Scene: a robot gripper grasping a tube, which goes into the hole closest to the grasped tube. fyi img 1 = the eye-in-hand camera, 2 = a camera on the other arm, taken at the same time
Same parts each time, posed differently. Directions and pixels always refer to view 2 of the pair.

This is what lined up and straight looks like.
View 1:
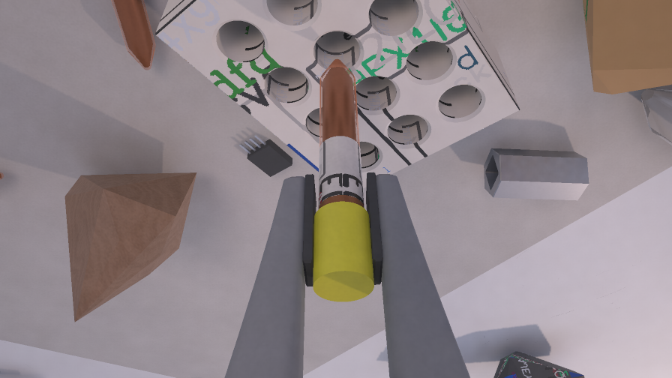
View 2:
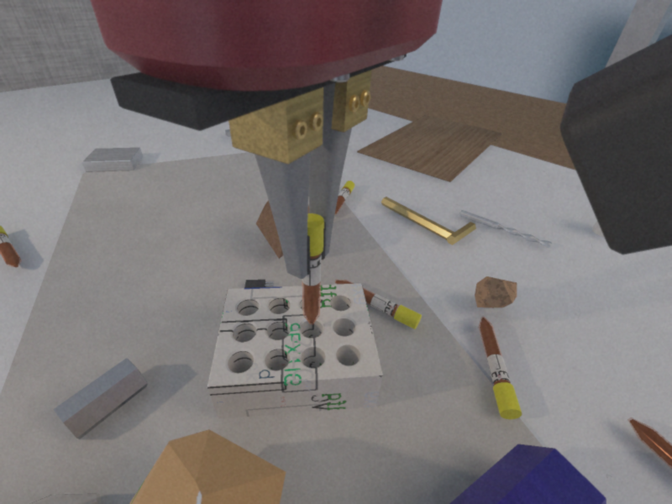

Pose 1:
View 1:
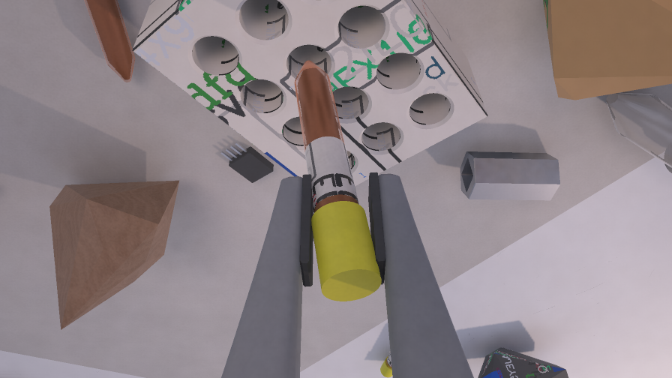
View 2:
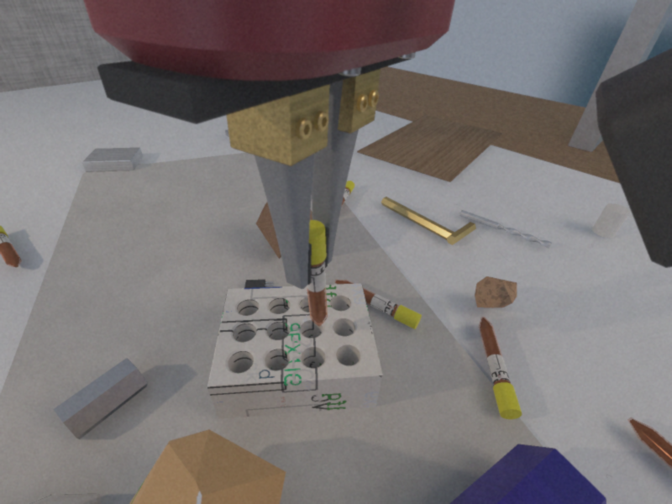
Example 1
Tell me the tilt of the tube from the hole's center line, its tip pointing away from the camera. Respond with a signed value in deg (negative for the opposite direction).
5
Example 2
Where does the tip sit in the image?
[319, 324]
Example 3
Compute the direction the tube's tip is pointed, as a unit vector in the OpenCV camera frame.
[0.02, 0.72, 0.69]

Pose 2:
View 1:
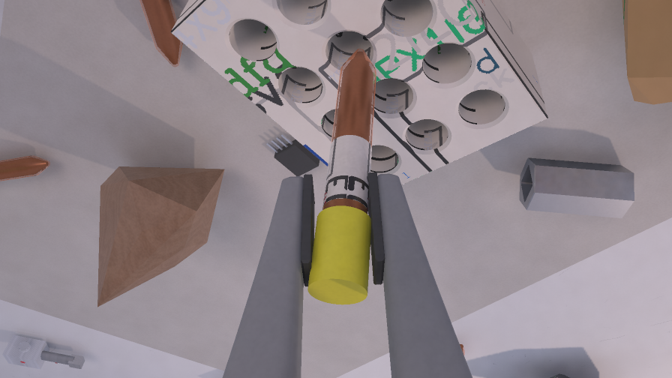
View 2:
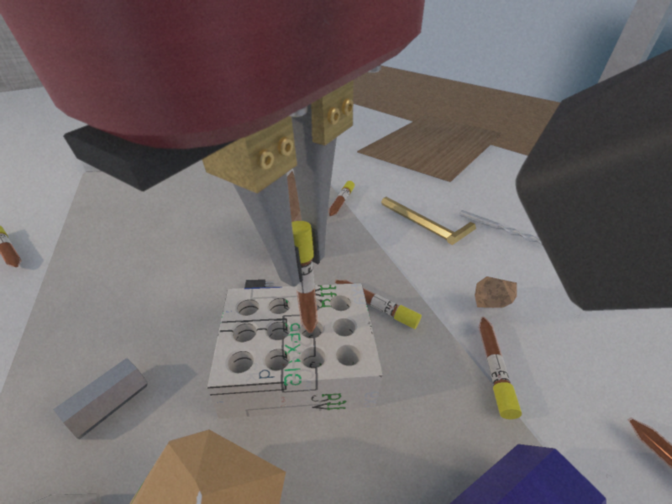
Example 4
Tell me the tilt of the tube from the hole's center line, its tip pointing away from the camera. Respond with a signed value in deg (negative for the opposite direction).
-2
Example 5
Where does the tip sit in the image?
[310, 331]
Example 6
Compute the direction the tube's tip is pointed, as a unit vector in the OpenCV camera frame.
[0.04, 0.80, 0.59]

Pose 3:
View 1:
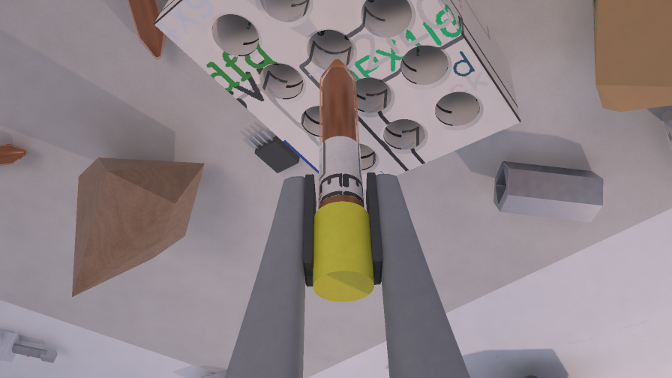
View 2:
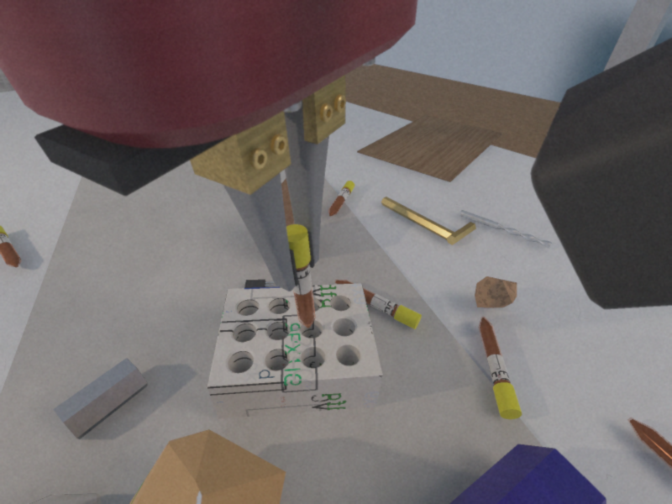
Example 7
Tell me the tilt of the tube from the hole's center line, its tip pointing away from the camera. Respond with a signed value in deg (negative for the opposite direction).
5
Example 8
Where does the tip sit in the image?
[308, 326]
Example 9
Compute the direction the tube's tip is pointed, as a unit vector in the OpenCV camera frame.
[0.03, 0.72, 0.69]

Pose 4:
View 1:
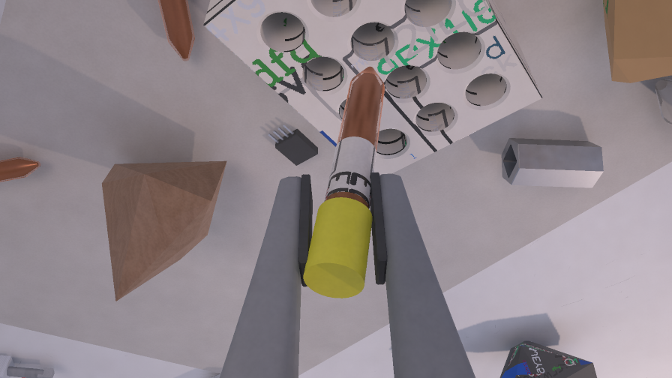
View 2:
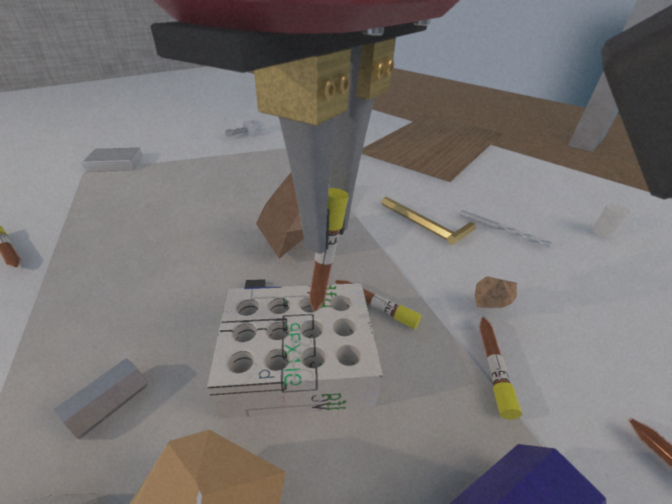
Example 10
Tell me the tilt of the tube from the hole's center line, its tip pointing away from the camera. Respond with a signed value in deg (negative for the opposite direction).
-6
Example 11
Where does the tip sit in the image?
[314, 309]
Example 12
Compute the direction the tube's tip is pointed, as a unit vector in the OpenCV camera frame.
[-0.16, 0.83, 0.53]

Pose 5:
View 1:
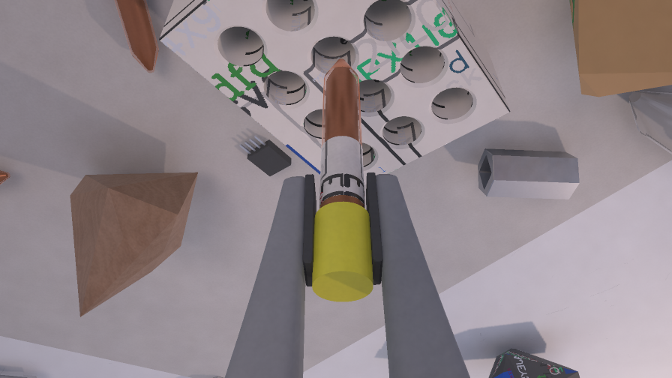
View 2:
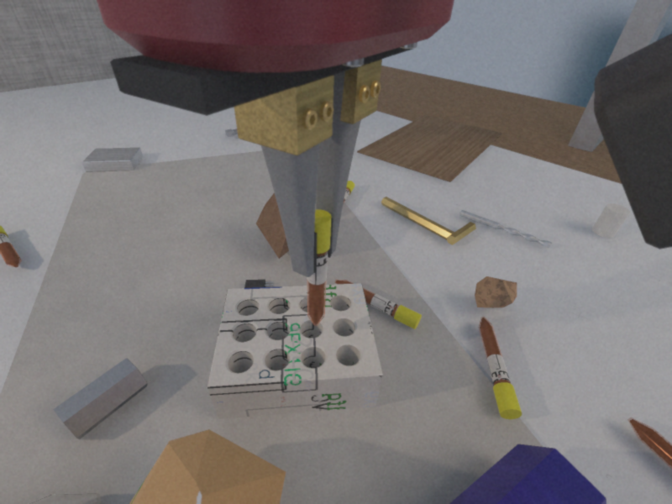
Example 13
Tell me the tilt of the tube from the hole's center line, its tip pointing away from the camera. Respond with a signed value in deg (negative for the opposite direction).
-1
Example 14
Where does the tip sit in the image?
[315, 324]
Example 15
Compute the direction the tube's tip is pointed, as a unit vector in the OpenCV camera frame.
[-0.05, 0.79, 0.61]
